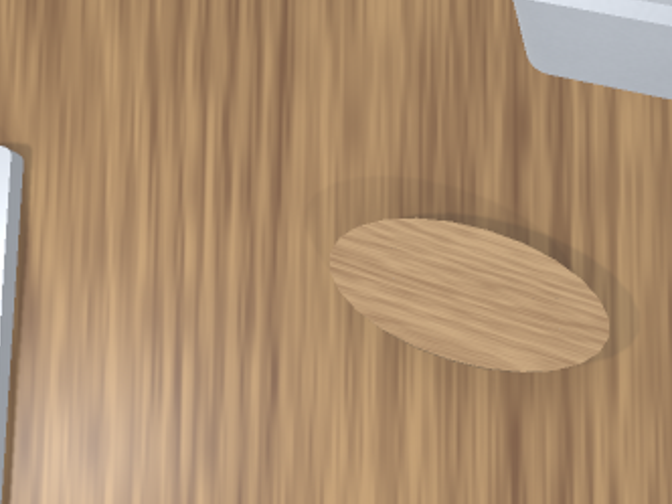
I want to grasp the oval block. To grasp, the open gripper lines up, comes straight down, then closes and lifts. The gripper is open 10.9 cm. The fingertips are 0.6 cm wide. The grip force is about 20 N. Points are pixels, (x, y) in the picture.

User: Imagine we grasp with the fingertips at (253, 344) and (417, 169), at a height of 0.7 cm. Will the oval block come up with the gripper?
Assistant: No.
